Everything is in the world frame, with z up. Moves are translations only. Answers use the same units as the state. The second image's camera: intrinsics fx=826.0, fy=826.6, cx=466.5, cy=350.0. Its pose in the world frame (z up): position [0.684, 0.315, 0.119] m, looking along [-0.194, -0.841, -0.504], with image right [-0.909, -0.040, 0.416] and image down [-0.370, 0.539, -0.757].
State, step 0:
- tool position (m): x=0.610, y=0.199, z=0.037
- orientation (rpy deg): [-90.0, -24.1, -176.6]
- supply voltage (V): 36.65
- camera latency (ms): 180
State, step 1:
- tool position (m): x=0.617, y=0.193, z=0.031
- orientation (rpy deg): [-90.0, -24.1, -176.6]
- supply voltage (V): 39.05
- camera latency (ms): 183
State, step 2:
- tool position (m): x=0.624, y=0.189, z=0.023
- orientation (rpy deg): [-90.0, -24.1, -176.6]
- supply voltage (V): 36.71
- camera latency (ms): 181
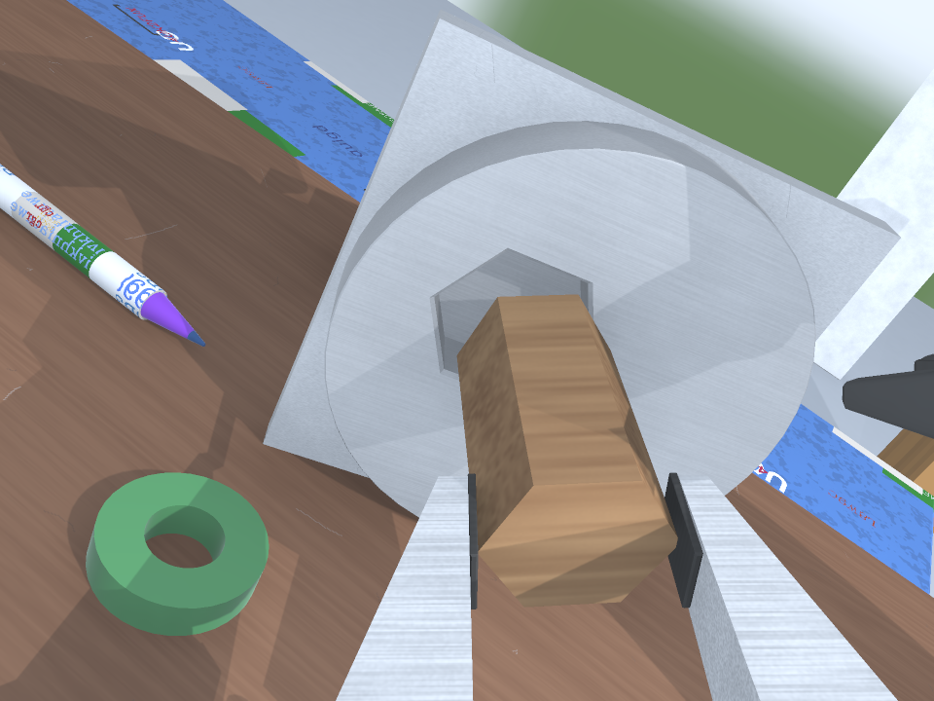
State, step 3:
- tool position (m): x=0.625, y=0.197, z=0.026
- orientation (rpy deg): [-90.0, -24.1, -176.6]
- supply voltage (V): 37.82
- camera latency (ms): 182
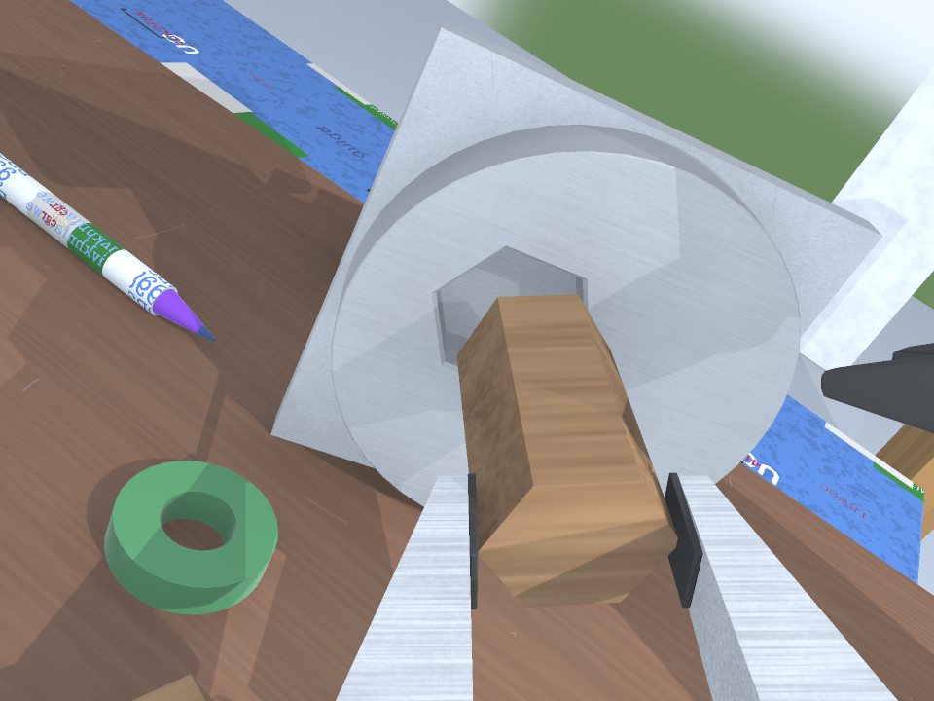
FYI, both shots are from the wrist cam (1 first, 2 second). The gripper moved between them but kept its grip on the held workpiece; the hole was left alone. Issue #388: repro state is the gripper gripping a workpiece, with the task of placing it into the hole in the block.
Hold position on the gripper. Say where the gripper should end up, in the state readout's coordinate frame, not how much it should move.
x=0.625, y=0.197, z=0.026
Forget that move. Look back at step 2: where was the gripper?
x=0.624, y=0.189, z=0.023
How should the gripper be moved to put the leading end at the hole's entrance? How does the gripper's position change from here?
x=0.006, y=-0.009, z=0.000
